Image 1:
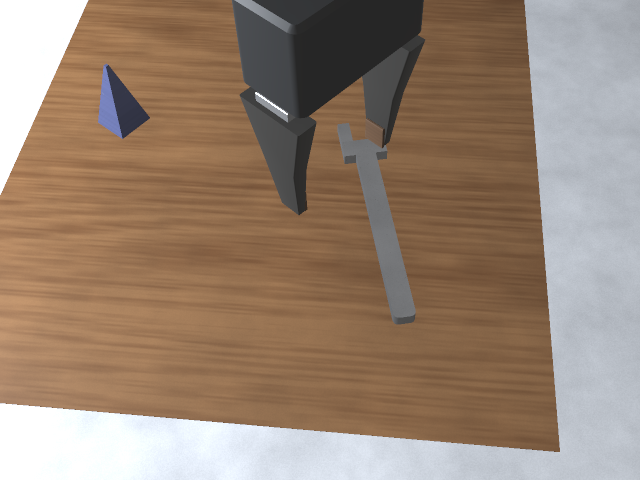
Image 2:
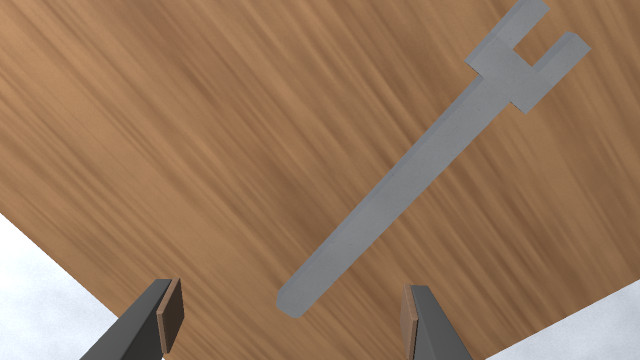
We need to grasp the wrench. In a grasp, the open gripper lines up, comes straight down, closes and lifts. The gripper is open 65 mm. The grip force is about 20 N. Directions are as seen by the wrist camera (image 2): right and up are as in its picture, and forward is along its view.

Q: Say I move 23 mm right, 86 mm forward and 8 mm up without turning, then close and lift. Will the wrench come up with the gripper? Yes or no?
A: Yes
